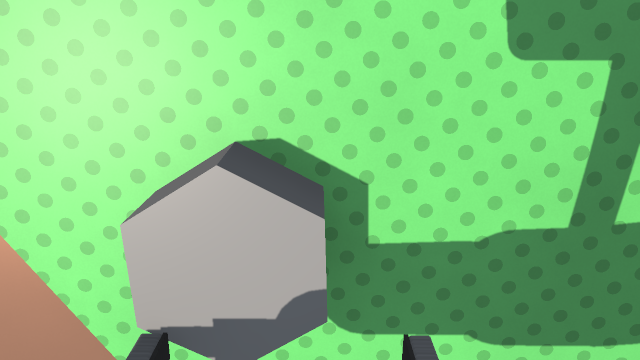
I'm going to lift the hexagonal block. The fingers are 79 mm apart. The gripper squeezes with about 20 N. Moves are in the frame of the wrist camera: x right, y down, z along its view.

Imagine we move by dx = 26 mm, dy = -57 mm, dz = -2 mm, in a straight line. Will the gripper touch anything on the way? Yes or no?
Yes

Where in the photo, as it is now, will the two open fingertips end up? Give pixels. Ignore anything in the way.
(244, 176) and (480, 179)
